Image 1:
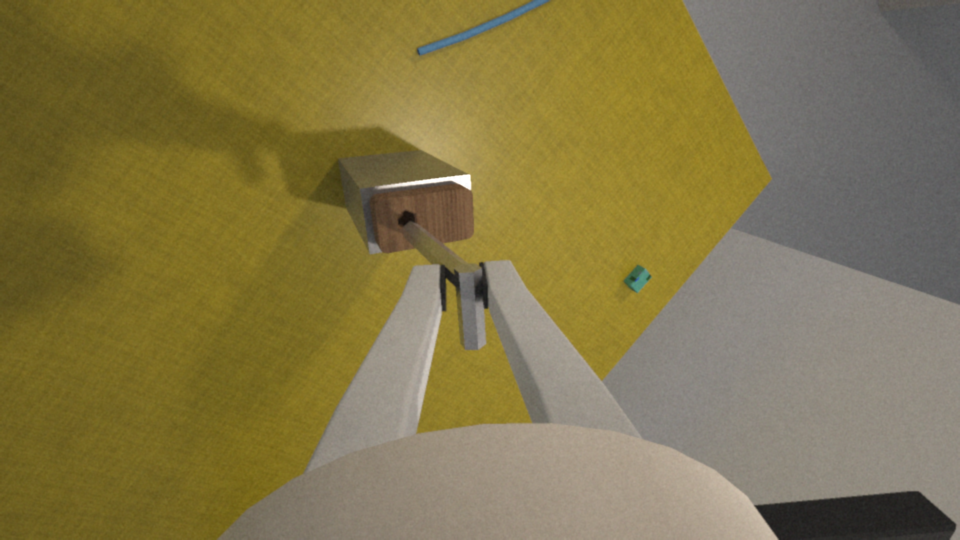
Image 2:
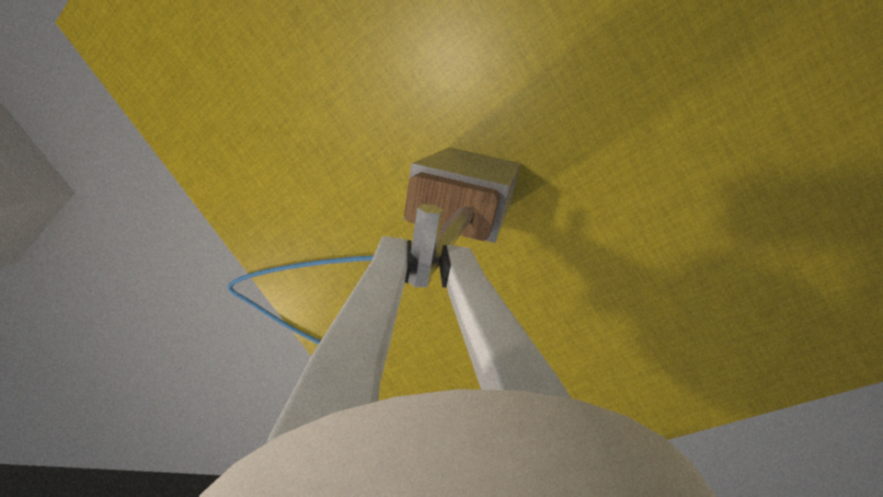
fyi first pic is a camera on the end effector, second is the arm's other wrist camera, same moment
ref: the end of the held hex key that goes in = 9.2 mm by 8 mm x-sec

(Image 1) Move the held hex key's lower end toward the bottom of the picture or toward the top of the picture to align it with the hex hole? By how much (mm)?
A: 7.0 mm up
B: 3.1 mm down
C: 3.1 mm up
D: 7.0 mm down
C

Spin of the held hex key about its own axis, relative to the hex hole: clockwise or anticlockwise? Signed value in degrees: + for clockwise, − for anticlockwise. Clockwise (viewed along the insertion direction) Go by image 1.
0.0

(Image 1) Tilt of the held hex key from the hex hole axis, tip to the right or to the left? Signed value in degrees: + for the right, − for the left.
-1.4

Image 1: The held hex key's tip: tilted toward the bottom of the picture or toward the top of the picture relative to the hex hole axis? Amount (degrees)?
3.2° down

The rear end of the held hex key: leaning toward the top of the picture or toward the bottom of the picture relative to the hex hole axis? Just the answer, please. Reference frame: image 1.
up
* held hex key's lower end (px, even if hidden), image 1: (411, 230)
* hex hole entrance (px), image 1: (406, 220)
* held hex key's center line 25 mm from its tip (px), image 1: (427, 244)
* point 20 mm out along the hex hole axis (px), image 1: (418, 233)
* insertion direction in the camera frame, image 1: [-0.39, -0.38, 0.84]
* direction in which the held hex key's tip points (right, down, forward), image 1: [-0.41, -0.32, 0.85]
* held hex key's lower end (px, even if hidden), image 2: (464, 213)
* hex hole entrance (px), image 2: (466, 216)
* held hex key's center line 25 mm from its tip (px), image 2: (452, 229)
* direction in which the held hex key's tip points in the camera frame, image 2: [0.28, -0.38, 0.88]
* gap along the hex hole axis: 6.3 mm
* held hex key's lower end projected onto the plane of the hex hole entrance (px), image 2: (467, 210)
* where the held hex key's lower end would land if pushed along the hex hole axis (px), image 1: (407, 226)

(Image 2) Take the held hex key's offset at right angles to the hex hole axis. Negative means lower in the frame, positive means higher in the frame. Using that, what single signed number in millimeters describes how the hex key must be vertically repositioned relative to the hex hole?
-3.1 mm

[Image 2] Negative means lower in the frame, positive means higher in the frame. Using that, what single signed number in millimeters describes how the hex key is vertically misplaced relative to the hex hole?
+3.1 mm
